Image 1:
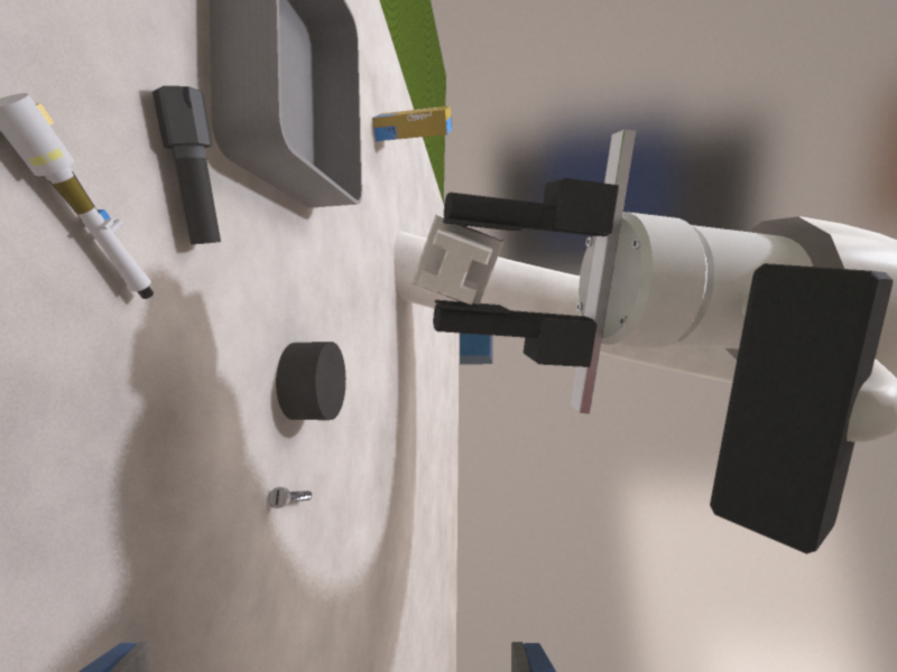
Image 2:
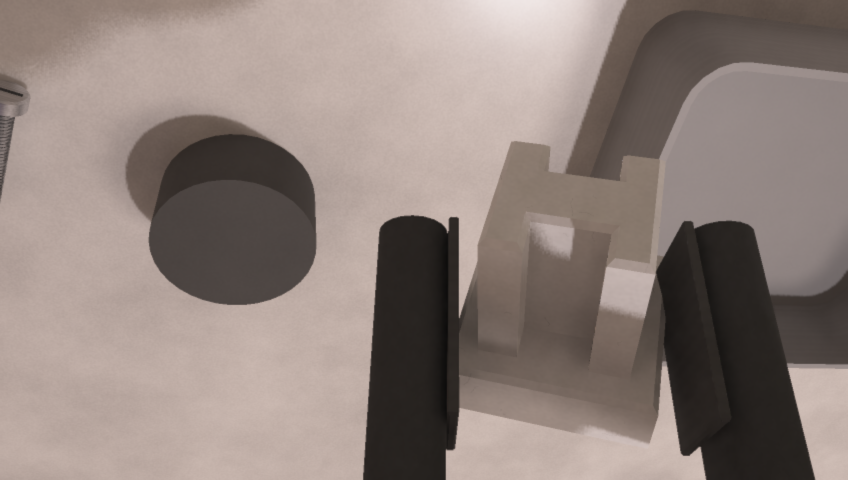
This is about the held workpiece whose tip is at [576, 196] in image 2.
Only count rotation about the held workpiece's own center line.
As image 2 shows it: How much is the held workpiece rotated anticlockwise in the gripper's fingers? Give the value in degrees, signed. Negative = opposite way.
-15

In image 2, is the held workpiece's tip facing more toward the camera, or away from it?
toward
